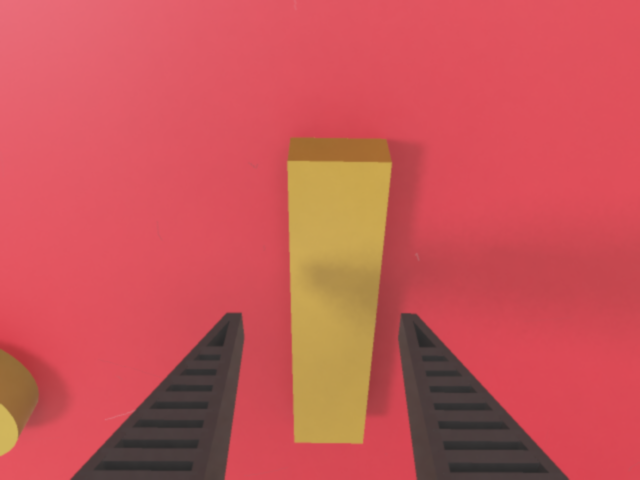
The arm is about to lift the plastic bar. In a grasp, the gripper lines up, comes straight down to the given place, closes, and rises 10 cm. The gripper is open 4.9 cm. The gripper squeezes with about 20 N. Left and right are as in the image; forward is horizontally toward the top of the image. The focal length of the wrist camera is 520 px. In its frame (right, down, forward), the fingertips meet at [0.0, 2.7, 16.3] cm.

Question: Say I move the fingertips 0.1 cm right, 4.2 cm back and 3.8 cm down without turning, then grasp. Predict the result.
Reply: It's held firmly, and lifts cleanly.
